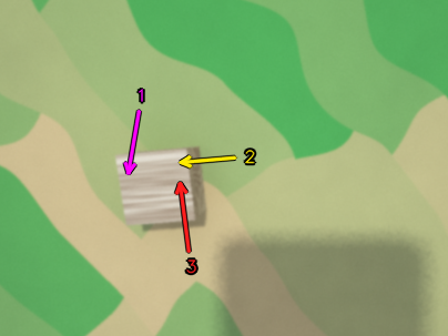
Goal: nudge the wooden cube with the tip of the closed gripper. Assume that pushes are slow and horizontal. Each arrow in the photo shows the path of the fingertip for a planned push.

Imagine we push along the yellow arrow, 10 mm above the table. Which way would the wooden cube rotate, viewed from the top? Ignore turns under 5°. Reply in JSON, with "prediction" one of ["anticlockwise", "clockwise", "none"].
{"prediction": "anticlockwise"}
